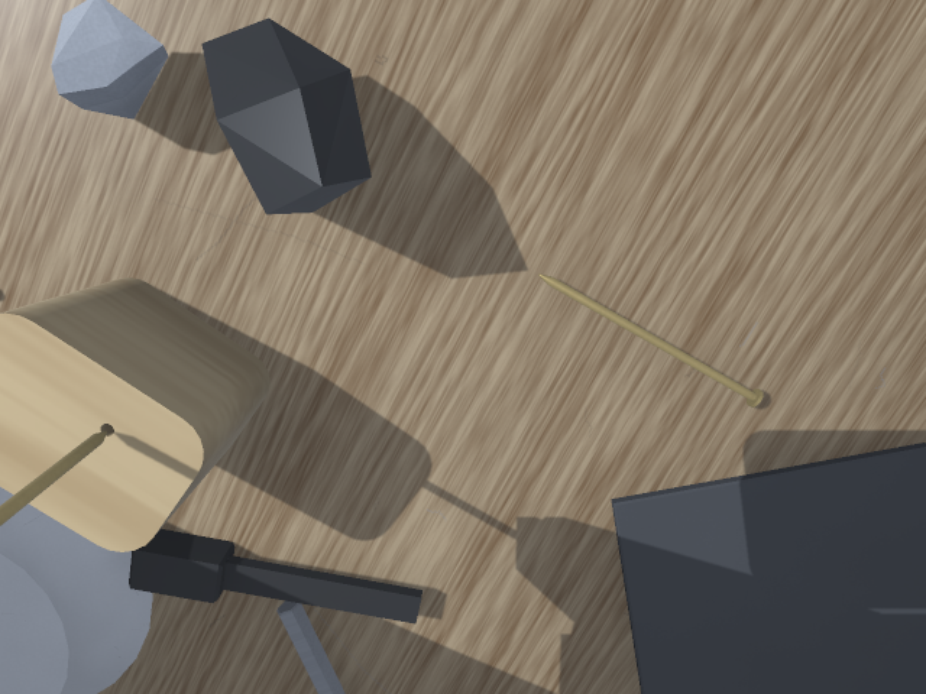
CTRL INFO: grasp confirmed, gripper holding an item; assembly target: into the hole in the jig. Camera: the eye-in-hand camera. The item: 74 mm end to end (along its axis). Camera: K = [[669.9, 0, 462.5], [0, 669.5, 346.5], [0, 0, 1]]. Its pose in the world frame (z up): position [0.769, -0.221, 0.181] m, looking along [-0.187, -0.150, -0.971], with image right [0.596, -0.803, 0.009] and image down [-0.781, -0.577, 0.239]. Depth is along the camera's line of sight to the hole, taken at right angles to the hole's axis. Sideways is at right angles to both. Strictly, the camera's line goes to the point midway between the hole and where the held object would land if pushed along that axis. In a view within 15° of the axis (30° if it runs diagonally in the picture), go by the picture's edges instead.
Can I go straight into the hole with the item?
Yes. It's lined up and straight, so slide it straight in.
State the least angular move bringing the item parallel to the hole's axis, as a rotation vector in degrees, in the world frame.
[-1, 2, 0]
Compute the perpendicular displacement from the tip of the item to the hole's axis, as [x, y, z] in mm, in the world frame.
[-0.3, 0.3, 0.0]
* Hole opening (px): (107, 430)
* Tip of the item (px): (106, 431)
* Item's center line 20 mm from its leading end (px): (51, 475)
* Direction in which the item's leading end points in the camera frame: [-0.01, -0.27, 0.96]
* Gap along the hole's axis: 1.1 mm
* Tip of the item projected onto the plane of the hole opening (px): (109, 429)
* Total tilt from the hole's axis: 2.1°
